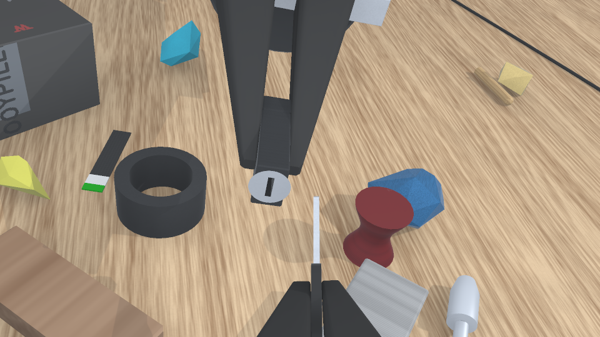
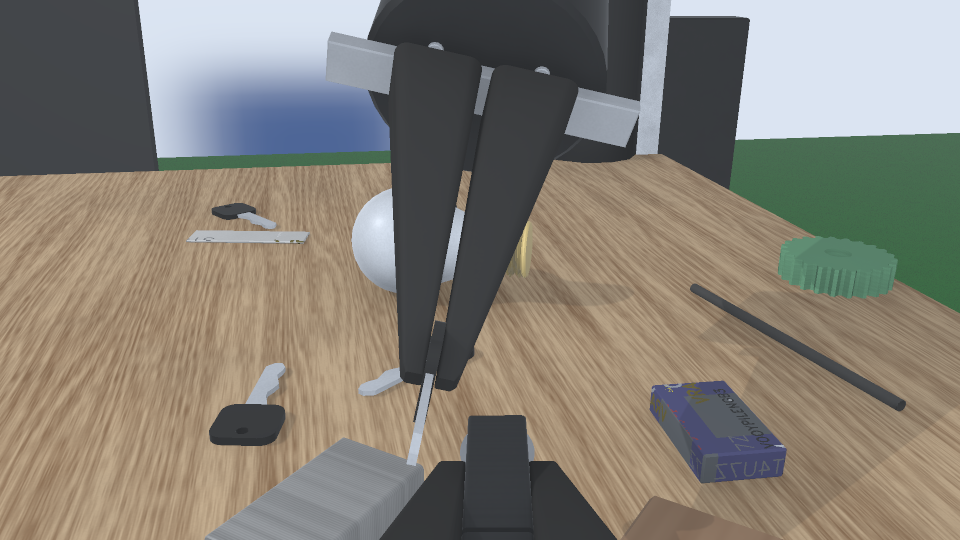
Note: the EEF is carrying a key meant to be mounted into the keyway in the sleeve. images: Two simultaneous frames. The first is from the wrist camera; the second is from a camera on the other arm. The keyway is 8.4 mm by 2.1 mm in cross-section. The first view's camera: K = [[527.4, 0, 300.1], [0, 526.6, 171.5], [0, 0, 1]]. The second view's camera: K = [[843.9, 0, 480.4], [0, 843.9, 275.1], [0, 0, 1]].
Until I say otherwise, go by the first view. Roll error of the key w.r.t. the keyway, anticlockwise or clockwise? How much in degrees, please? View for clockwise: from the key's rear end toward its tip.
13° anticlockwise
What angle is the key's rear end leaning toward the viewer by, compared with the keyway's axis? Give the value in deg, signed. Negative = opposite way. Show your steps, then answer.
If it were straight, the key would be seen about 43° from end-on
It's seen about 47° from end-on
Its rear end leans 47 - 43 = 4° away from the viewer, so its tip points toward the viewer
Answer: -4
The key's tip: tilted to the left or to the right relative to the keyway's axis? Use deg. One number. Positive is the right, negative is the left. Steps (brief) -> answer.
Tip at (316, 198)
30 mm back along its center line: (316, 273)
If it were straight, that would be at (319, 268)
The difference has a component of 2.2 px to the left
At about 3.41 px/mm, that's 2.2 / 3.41 = 0.6 mm
Its rear end leans asin(0.6 / 30) = 1° that way, so its tip points to the right
Answer: 1
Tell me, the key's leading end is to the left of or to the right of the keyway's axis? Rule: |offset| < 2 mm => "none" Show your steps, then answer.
Tip at (316, 198), keyway at (269, 187)
Gap along the axis ≈ 0.6 mm
Pushed straight in, it lands at (316, 197)
Its miss has a component of 47.0 px to the right
Scale that way ≈ 3.0 px/mm
Offset = 47.0 / 3.0 = 15.7 mm
Answer: Right
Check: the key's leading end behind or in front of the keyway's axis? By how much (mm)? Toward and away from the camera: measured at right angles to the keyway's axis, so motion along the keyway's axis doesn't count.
4.5 mm behind
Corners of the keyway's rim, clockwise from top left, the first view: (268, 177), (274, 178), (270, 196), (264, 195)
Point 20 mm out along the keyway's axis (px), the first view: (266, 231)
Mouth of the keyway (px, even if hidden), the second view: (497, 453)
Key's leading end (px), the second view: (412, 459)
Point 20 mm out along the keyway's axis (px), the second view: (496, 399)
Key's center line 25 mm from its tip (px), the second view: (423, 402)
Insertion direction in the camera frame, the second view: [-0.01, 0.37, -0.93]
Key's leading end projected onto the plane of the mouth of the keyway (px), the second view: (412, 461)
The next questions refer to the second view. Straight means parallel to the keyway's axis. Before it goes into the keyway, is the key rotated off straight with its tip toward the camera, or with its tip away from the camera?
It's rotated with its tip toward the camera.
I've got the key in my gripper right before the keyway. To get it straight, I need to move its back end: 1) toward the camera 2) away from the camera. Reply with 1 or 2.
1
